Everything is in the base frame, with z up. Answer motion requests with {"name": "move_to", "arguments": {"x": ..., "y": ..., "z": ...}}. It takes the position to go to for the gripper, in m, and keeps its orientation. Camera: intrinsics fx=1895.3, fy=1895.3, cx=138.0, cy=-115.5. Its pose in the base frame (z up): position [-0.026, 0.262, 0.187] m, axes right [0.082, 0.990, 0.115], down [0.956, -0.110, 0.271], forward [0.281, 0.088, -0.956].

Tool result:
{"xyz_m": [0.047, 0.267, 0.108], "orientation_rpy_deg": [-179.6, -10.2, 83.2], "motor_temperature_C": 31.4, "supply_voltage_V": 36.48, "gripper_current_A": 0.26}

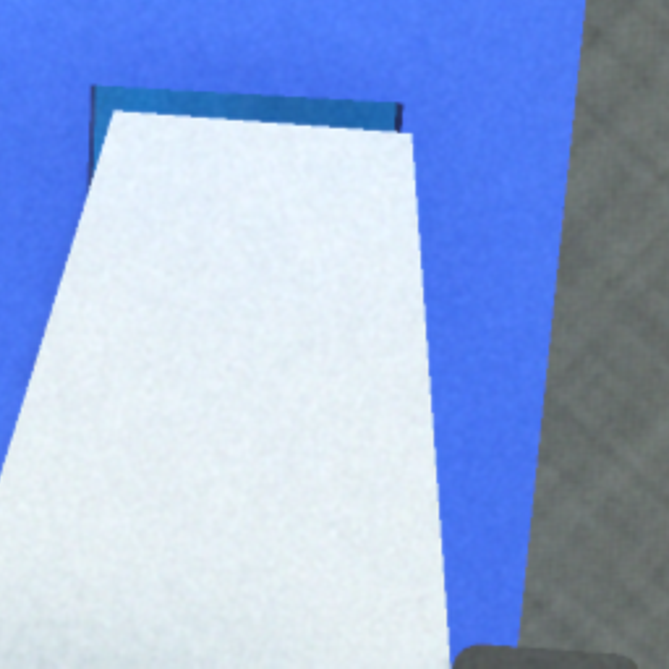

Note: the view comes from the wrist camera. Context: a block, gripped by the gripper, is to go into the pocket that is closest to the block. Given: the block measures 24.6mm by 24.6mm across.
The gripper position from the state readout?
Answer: [0.047, 0.267, 0.108]
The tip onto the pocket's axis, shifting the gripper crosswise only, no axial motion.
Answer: {"name": "move_to", "arguments": {"x": 0.048, "y": 0.266, "z": 0.108}}
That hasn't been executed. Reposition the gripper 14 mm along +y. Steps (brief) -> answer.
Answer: Now at [0.047, 0.267, 0.108]
Move by [0.000, 0.014, 0.000]
x: 0.047 + 0.000 = 0.047
y: 0.267 + 0.014 = 0.281
z: 0.108 + 0.000 = 0.108
Final answer: {"name": "move_to", "arguments": {"x": 0.047, "y": 0.281, "z": 0.108}}
